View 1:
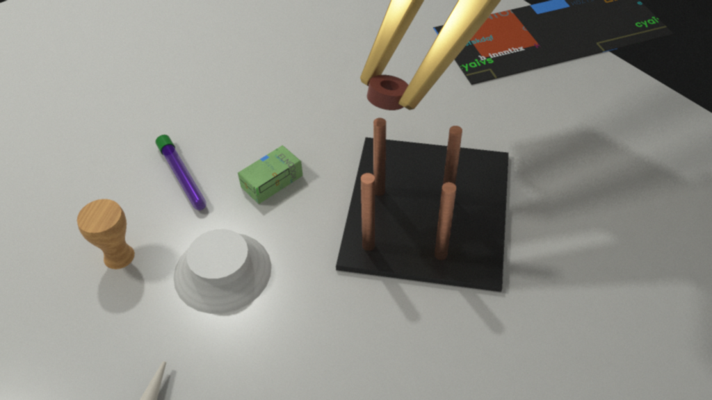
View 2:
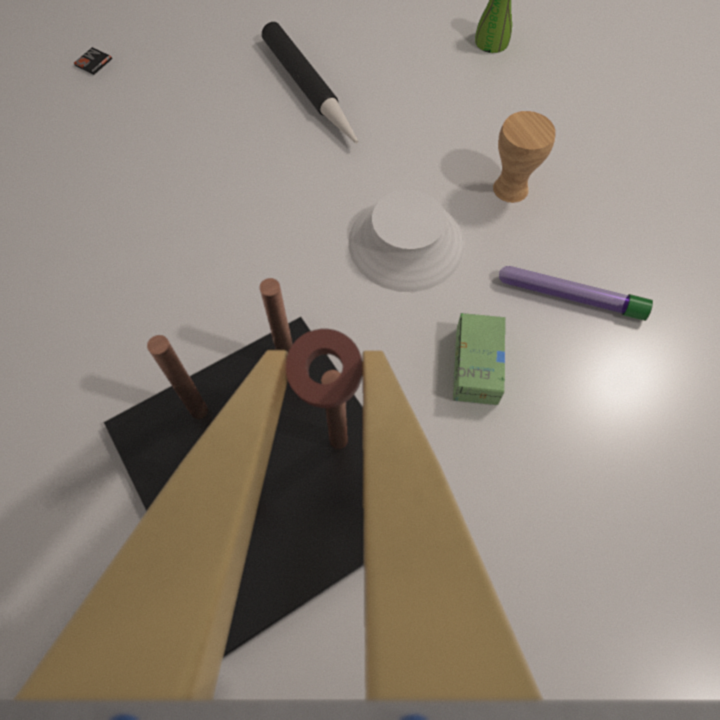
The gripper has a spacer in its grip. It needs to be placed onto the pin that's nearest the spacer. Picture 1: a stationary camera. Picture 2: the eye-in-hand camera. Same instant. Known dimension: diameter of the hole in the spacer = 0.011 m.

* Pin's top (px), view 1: (379,122)
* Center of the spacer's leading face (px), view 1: (386,99)
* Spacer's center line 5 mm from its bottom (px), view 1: (388,92)
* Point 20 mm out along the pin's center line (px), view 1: (380,96)
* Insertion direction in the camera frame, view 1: [0.02, 0.64, 0.77]
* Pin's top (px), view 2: (332,380)
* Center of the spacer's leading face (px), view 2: (325,371)
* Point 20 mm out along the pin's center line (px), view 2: (330,353)
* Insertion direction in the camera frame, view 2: [0.00, 0.44, 0.90]
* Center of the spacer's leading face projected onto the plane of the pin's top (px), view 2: (328,391)
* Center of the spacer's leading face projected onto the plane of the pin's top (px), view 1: (386,119)
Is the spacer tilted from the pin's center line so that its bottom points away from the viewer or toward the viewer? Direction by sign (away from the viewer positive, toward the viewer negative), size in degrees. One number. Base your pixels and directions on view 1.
-12
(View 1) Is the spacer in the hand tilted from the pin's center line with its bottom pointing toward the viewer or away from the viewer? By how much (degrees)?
Toward, 12°
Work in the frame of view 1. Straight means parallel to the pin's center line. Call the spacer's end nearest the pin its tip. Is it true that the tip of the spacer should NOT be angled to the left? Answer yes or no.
yes
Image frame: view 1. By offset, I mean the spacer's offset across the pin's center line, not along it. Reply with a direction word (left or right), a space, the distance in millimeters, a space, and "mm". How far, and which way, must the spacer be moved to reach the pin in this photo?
left 3.7 mm
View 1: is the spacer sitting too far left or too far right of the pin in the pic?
too far right
